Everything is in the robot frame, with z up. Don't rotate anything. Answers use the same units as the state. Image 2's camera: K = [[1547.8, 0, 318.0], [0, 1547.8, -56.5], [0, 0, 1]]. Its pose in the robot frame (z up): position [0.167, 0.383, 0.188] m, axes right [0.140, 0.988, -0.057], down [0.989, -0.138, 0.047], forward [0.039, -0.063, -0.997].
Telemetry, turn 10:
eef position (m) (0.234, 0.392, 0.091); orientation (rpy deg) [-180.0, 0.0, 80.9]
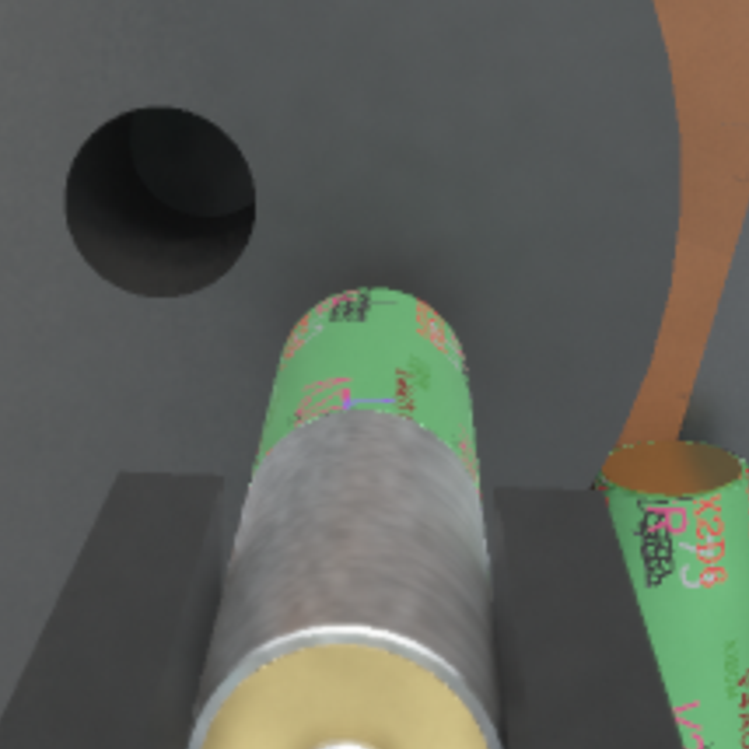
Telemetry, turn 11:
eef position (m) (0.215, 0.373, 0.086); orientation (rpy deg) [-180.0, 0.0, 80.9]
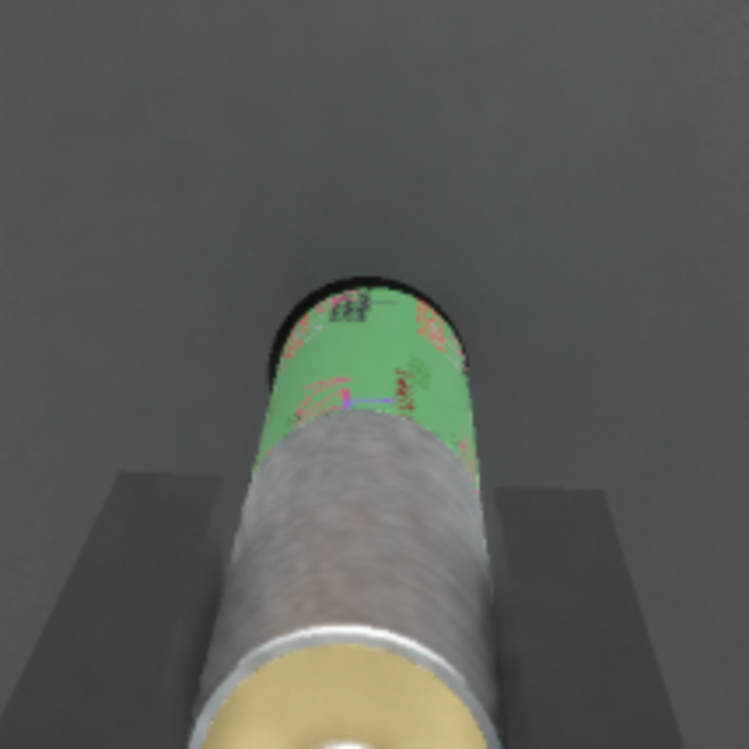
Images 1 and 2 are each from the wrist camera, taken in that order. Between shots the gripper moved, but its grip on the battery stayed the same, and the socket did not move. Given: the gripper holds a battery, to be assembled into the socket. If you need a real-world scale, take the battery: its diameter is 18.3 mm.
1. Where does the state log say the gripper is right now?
(0.215, 0.373, 0.086)
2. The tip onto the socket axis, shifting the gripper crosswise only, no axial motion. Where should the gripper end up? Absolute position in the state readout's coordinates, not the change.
(0.215, 0.372, 0.086)
